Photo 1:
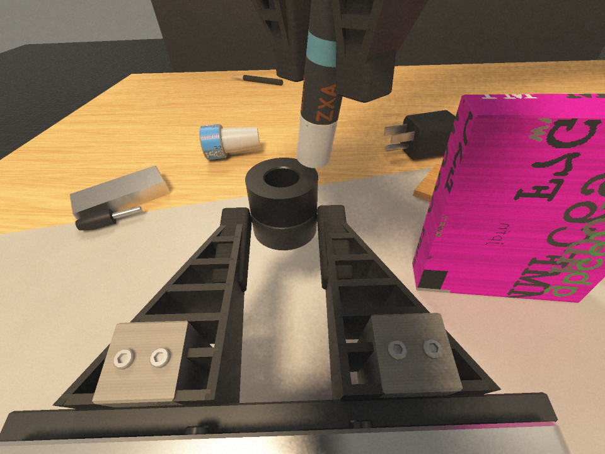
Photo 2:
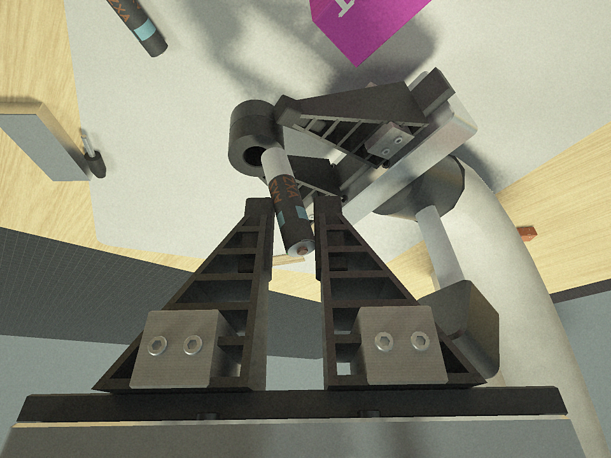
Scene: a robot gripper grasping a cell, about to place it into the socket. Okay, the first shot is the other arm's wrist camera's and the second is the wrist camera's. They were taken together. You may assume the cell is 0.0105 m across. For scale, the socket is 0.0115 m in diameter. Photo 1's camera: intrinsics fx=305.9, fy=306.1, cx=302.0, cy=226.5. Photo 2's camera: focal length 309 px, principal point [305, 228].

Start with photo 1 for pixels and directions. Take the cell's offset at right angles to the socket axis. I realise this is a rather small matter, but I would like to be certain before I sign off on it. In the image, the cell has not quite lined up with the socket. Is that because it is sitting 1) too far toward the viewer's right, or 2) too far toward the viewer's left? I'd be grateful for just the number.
1

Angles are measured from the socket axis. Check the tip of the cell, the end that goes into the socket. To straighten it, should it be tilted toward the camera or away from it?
Toward the camera

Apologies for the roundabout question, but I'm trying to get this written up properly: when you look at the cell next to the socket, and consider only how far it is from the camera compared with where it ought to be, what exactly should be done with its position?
Move it farther from the camera

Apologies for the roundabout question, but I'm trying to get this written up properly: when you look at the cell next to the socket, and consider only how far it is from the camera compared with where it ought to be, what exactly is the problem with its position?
It's too close to the camera

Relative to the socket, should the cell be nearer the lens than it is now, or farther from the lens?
Farther

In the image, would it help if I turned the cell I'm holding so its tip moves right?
Yes
